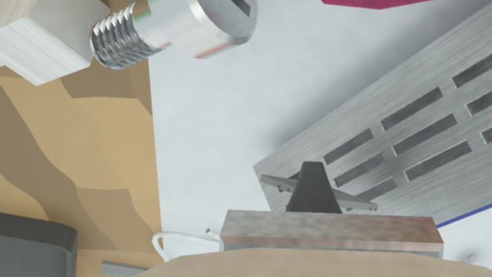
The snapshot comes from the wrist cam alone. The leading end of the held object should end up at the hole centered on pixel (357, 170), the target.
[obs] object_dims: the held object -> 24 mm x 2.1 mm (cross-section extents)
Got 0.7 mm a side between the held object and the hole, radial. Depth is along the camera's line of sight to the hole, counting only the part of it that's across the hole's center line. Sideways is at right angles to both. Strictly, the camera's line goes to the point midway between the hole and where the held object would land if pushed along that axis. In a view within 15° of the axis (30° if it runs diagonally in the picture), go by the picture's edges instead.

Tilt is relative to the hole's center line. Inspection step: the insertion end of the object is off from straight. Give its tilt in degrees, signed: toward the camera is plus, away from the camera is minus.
-18°
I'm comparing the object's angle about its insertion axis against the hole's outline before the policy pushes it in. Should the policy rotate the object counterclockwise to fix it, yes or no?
Yes.
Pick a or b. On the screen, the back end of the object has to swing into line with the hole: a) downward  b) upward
a
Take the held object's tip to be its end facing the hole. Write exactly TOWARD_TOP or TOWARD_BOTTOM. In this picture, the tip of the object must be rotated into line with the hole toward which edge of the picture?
TOWARD_TOP
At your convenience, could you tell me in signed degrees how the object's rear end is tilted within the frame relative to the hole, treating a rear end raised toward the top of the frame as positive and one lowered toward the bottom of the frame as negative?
+14°
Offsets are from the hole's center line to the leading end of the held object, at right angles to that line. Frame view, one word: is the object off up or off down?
down
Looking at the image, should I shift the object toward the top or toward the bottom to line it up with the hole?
Shift it toward the top of the image.
